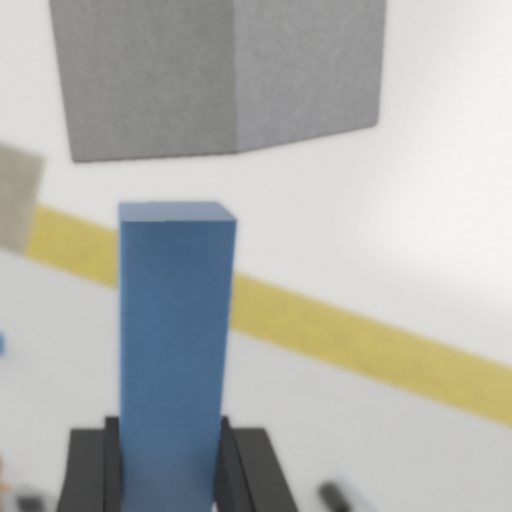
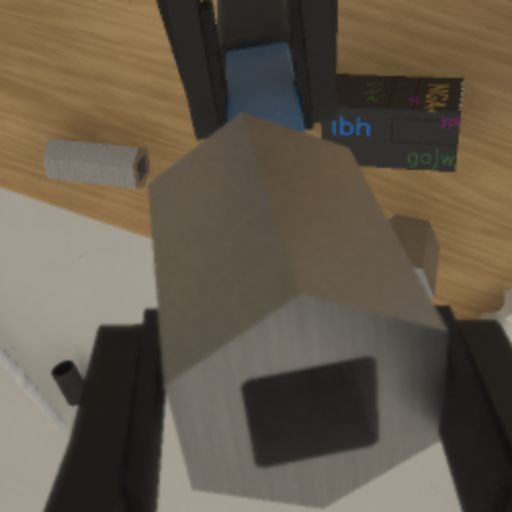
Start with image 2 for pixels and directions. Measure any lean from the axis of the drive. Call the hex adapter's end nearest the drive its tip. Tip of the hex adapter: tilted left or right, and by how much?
Left by 7°
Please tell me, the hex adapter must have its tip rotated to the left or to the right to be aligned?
To the right.
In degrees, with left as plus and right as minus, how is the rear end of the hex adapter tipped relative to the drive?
-7°
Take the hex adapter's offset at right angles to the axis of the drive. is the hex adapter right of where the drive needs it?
no
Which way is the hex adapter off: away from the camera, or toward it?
toward
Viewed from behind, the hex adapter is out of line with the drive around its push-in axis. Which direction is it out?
Clockwise
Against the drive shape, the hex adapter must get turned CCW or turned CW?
CCW
